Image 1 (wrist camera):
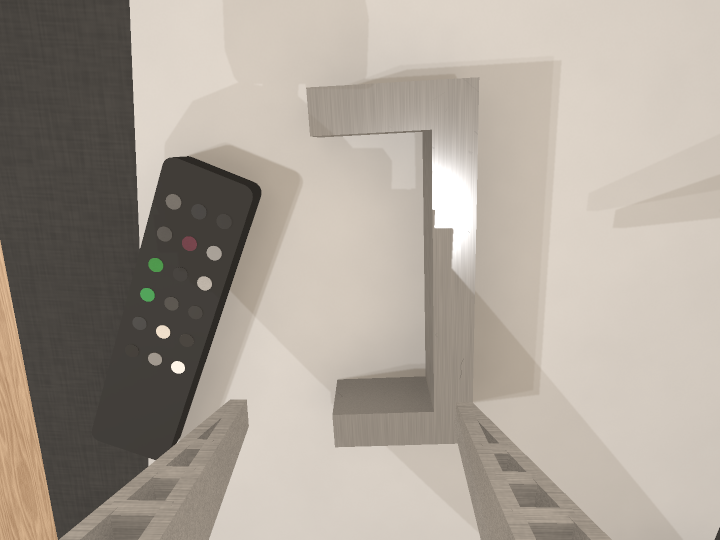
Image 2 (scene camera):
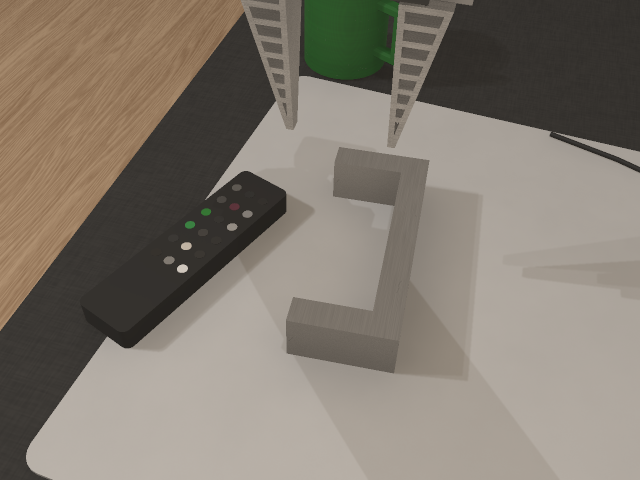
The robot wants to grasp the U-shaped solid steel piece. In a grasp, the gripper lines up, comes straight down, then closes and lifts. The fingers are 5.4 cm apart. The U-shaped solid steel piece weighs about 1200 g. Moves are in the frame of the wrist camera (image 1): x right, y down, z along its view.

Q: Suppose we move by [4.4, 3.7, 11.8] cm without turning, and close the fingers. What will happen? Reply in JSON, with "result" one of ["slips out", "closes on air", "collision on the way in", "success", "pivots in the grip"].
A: {"result": "collision on the way in"}
